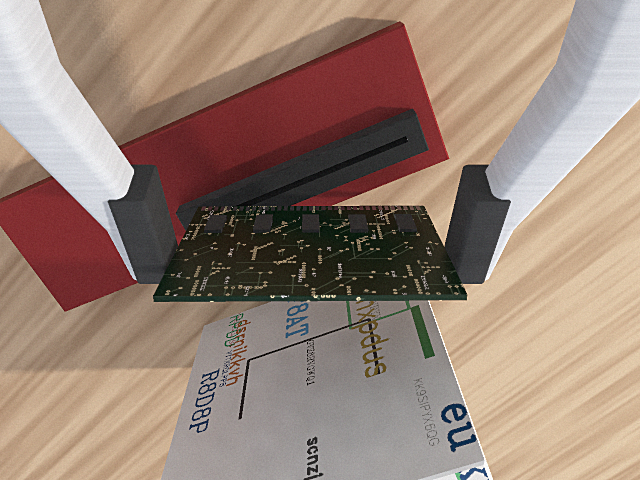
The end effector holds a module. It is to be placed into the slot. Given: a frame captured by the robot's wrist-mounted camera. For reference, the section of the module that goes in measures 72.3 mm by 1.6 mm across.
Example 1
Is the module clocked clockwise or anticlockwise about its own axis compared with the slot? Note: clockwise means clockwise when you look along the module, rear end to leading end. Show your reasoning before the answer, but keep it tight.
Across its leading end, its midline runs from (203, 208) to (419, 207)
Matched to the slot, that would run from (215, 246) to (413, 167)
So it's rolled about 23° clockwise
Final answer: Clockwise
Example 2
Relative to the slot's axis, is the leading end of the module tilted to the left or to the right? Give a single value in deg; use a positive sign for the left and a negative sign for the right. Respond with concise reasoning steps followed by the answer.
Leading end at (311, 208)
50 mm back along its center line: (310, 283)
If it were straight, that would be at (312, 289)
The difference has a component of 2.3 px to the left
At about 4.13 px/mm, that's 2.3 / 4.13 = 0.6 mm
Its rear end leans asin(0.6 / 50) = 1° that way, so its leading end points to the right
Final answer: -1
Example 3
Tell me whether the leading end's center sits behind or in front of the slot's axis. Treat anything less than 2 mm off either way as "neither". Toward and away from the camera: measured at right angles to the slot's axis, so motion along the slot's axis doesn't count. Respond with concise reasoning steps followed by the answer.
Leading end at (311, 208), slot at (299, 182)
Gap along the axis ≈ 2.6 mm
Pushed straight in, it lands at (311, 204)
Its miss has a component of 21.9 px away from the viewer
Scale that way ≈ 2.89 px/mm
Offset = 21.9 / 2.89 = 7.6 mm
Final answer: Behind
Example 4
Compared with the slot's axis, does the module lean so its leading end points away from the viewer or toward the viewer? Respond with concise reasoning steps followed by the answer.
Leading end at (311, 208)
50 mm back along its center line: (310, 283)
If it were straight, that would be at (312, 289)
The difference has a component of 5.3 px toward the viewer
At about 3.56 px/mm, that's 5.3 / 3.56 = 1.5 mm
Its rear end leans asin(1.5 / 50) = 2° that way, so its leading end points away from the viewer
Final answer: Away
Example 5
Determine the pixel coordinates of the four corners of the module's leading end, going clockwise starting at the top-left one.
(203, 206), (419, 205), (419, 209), (203, 210)
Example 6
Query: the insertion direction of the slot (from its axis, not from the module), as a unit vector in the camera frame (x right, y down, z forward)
[-0.02, -0.44, 0.90]
